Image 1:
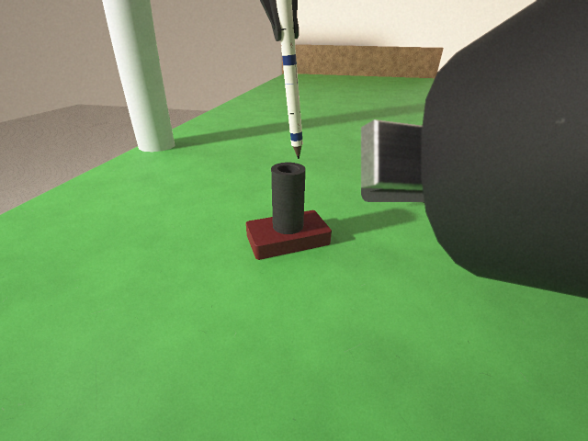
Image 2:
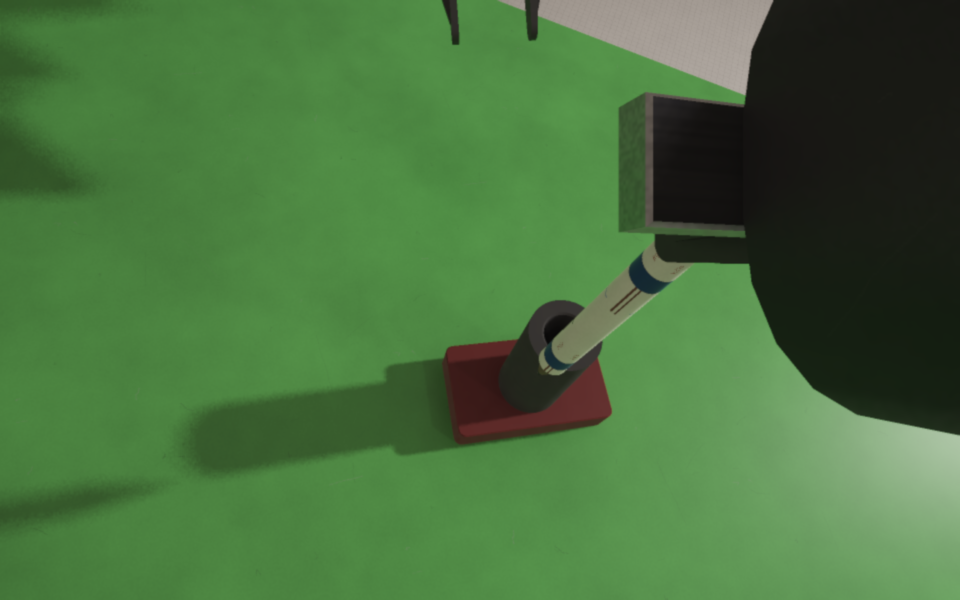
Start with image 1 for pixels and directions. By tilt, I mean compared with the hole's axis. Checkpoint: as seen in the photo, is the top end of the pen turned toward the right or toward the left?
left

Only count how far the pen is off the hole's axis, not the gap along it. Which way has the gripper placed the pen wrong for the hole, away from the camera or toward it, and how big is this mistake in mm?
Away from the camera, 18.4 mm.

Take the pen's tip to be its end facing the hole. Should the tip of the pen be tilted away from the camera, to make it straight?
No

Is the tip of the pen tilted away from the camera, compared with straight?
Yes

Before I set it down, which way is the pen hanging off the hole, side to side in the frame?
Right
